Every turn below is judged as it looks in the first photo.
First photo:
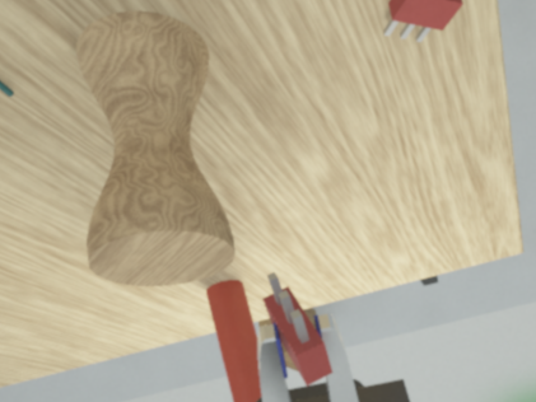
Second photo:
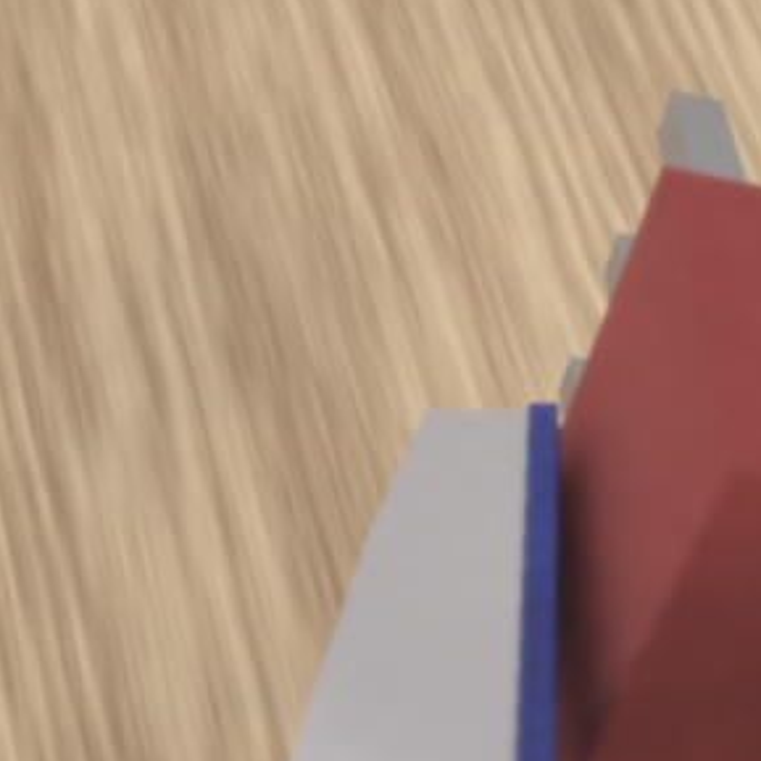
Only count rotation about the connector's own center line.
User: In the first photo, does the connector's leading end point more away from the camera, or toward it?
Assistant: toward
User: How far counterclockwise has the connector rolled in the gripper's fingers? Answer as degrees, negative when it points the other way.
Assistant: 17
